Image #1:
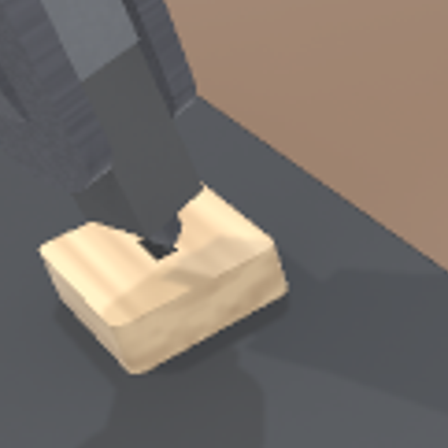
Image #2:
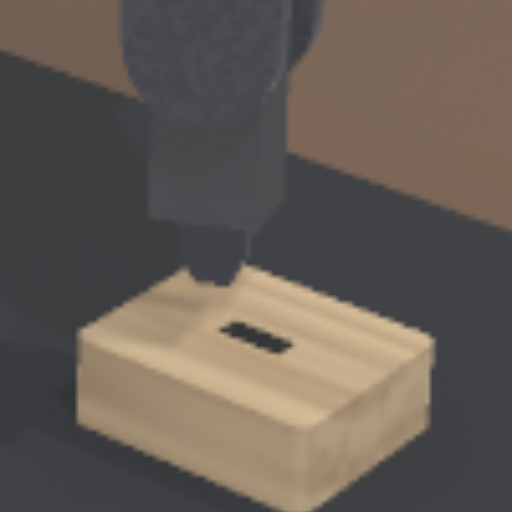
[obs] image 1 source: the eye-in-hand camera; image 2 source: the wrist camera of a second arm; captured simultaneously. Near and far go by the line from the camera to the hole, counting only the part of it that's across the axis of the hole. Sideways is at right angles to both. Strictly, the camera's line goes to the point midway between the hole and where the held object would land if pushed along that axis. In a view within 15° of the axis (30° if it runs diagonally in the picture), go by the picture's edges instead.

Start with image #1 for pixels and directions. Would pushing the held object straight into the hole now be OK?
No. Tilt the held object's upper end 4° right and 6° to the far side, pivoting on its lower end. Roll it 20° clockwise, as seen from its upper end. Move the held object 0.7 mm left and 3.5 mm to the far side. Then push it straight in.
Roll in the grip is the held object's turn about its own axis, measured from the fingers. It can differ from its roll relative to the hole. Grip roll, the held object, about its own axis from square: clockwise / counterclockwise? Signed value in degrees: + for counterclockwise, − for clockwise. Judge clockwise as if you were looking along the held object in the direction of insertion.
0
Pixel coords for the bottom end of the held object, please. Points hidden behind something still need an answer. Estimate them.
(164, 241)
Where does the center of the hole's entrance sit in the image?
(157, 245)
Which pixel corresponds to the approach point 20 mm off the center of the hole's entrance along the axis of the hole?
(89, 67)
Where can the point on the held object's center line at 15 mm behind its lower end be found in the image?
(102, 119)
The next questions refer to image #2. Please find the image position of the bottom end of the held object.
(213, 282)
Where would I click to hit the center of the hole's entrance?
(256, 337)
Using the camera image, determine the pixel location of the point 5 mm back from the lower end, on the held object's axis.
(216, 206)
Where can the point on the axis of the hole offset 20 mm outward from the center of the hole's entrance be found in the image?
(272, 41)
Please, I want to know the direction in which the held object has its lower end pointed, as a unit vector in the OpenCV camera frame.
[-0.03, 0.99, 0.10]
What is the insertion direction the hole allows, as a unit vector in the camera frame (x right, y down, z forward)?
[-0.04, 0.97, 0.23]
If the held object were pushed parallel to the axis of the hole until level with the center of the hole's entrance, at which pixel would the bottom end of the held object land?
(212, 318)
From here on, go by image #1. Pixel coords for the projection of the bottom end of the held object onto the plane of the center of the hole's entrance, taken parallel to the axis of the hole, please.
(172, 261)
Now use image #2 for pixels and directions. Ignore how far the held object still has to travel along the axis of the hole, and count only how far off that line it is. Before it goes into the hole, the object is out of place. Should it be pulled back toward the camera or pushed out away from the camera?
Pulled back
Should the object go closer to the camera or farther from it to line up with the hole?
Closer
